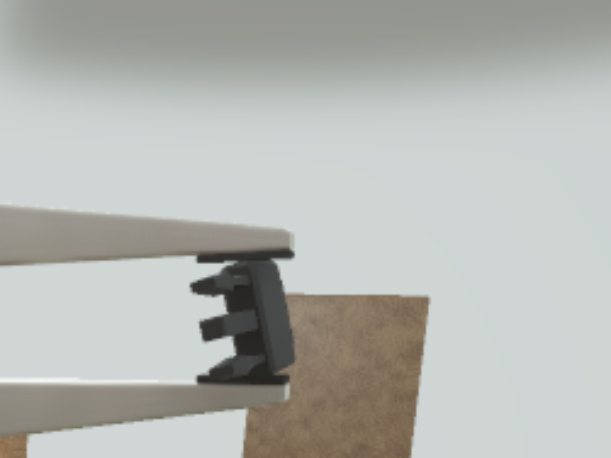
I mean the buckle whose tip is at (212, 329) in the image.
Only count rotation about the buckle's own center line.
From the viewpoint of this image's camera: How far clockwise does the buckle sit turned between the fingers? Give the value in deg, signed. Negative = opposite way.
-13
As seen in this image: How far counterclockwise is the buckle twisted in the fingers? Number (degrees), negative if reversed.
+13
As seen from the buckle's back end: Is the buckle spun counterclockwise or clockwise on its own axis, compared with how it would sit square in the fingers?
clockwise
